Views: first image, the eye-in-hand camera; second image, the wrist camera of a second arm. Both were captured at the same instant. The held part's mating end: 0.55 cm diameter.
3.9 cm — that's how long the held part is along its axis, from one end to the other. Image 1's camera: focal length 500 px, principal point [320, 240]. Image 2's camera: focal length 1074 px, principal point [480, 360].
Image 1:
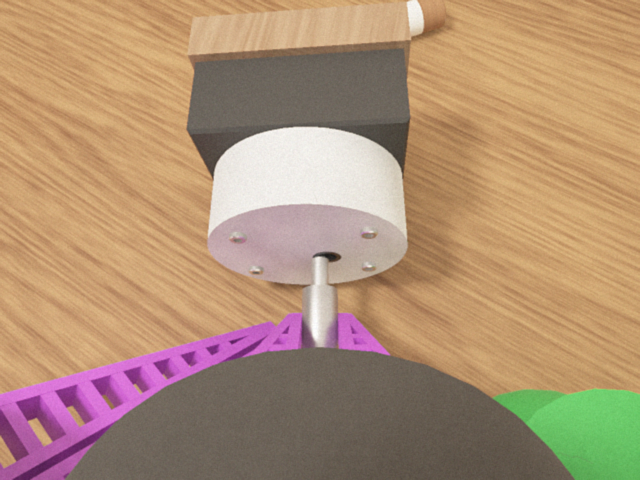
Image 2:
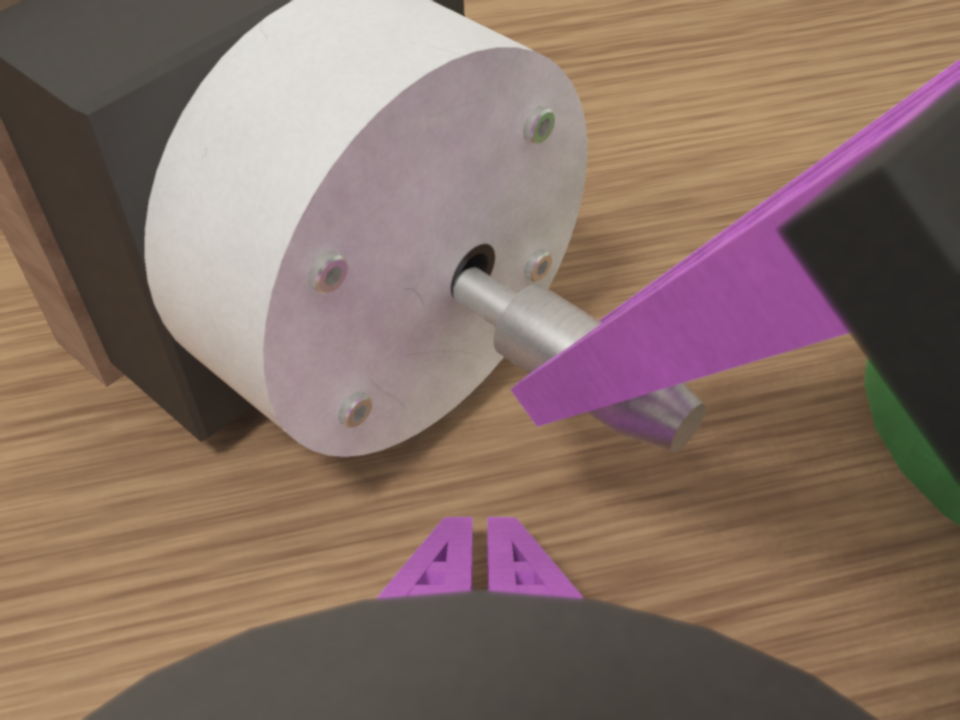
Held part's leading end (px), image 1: [320, 258]
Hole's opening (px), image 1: [327, 257]
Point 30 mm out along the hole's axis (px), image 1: [327, 350]
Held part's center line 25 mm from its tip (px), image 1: [320, 334]
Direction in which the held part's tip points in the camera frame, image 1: [0.00, -0.91, 0.42]
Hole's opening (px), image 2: [473, 272]
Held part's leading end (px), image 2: [462, 282]
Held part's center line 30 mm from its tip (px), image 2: [630, 390]
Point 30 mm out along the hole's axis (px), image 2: [640, 379]
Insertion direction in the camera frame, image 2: [-0.73, -0.50, 0.47]
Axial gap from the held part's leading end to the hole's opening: 0.2 mm
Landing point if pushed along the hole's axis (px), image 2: [462, 281]
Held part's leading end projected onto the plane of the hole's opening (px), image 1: [320, 257]
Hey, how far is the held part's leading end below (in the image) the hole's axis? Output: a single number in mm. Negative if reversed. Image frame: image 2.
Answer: 1.9
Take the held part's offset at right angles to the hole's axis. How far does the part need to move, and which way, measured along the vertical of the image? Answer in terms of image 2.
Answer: 1.9 mm toward the top
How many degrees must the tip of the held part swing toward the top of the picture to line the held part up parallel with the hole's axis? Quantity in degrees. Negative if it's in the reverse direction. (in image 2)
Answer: 0
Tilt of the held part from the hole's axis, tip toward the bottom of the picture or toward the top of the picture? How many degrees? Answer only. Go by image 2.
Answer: 0°
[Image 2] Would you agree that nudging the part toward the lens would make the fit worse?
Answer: Yes
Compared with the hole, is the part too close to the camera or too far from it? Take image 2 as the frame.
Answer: Too close
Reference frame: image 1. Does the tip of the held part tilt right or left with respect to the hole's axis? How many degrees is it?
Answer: 0°
